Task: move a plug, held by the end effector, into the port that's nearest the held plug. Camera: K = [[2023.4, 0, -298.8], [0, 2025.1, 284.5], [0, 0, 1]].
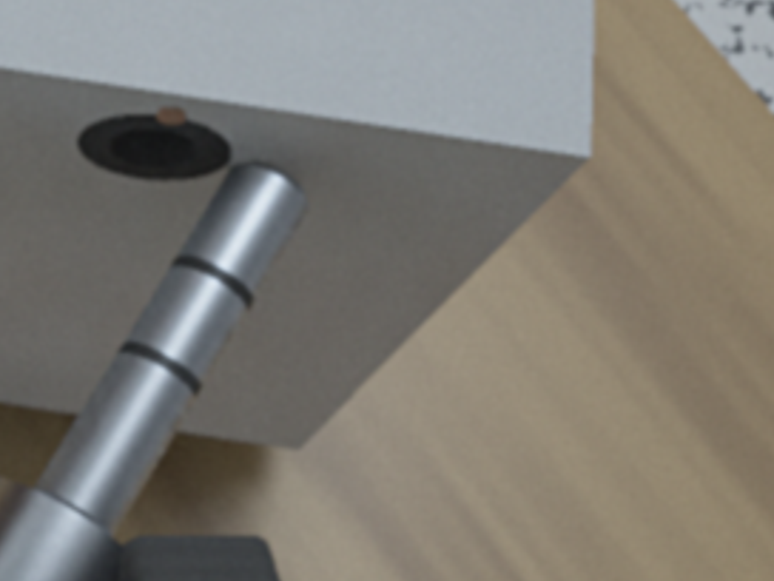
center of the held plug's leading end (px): (275, 179)
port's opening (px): (153, 148)
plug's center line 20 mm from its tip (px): (137, 406)
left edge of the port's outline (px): (108, 145)
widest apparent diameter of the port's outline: 91 px
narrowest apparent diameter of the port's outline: 39 px
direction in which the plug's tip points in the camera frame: [0.54, -0.82, 0.19]
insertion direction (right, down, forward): [0.17, -0.92, 0.34]
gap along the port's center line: 1.1 mm
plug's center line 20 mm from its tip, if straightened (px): (254, 439)
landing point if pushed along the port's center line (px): (276, 165)
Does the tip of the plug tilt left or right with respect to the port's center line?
right
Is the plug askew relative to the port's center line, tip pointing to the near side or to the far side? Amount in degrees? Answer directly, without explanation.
2° to the near side
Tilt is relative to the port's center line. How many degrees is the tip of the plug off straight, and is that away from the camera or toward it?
2°, toward the camera
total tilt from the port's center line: 24°
